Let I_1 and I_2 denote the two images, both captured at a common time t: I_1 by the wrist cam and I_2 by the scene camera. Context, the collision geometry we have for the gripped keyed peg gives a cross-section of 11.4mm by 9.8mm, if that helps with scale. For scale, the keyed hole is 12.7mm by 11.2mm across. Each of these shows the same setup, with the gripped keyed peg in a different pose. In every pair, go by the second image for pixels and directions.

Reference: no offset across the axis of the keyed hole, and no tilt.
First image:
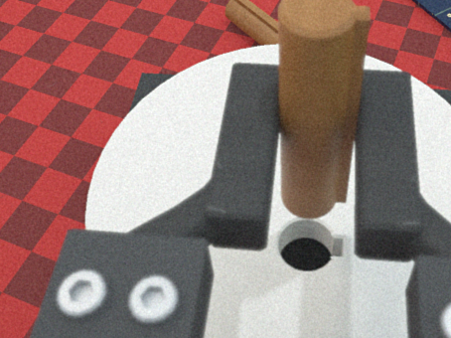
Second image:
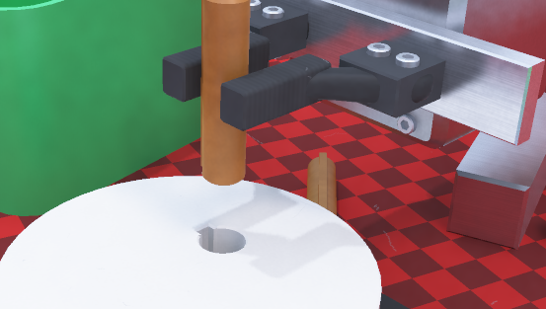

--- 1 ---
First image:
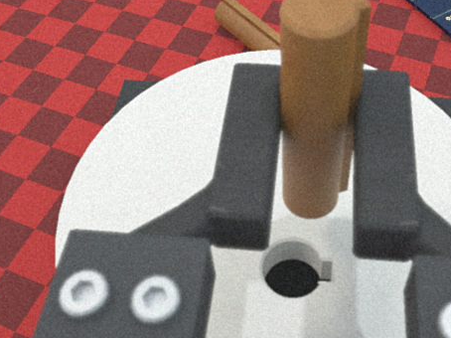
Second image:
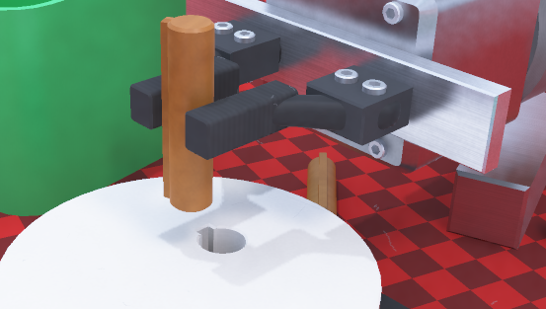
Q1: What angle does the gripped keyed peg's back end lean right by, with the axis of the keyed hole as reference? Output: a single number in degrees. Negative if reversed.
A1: 0
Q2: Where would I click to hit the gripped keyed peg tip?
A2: (191,202)
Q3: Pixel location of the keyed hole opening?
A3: (222,239)
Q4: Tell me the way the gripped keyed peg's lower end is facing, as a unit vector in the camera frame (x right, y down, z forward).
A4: [-0.02, 0.88, 0.48]

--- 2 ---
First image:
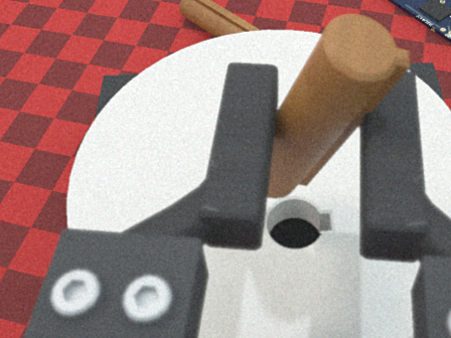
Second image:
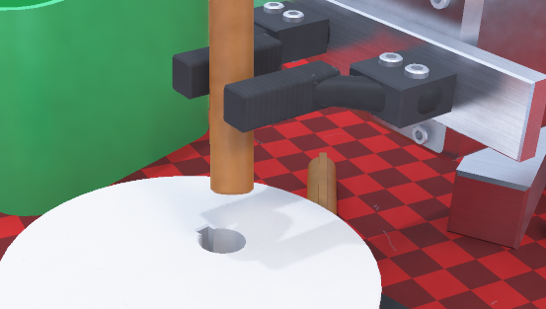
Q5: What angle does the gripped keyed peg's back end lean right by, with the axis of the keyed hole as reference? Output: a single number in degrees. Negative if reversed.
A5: -2
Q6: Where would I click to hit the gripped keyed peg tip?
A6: (232,191)
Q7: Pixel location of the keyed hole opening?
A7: (222,239)
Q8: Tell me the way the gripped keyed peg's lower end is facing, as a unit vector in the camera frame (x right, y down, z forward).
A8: [0.01, 0.99, 0.15]

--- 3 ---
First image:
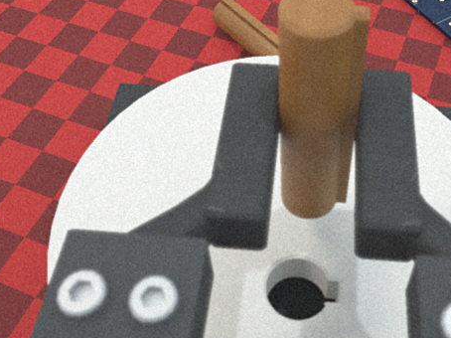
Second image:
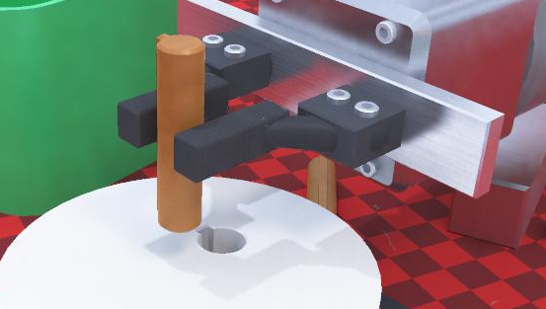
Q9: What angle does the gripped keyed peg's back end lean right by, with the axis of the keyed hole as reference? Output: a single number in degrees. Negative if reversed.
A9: +1
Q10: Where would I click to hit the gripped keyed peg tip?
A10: (179,222)
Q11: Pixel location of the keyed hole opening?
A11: (222,239)
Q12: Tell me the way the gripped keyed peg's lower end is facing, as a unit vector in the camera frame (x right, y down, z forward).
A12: [-0.03, 0.87, 0.50]

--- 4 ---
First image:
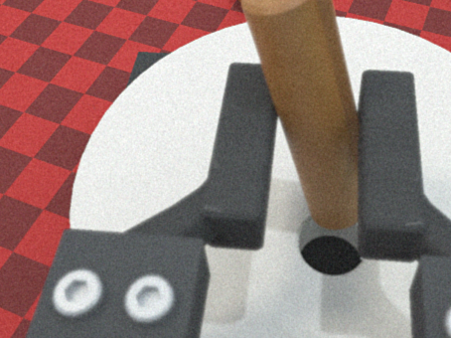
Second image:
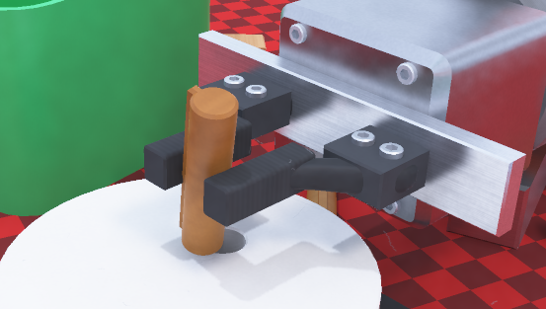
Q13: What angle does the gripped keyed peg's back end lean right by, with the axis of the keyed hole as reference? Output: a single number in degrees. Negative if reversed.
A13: +3
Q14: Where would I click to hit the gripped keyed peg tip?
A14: (202,241)
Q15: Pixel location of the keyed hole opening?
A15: (222,239)
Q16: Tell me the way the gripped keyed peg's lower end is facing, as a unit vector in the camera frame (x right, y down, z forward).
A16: [-0.08, 0.70, 0.71]
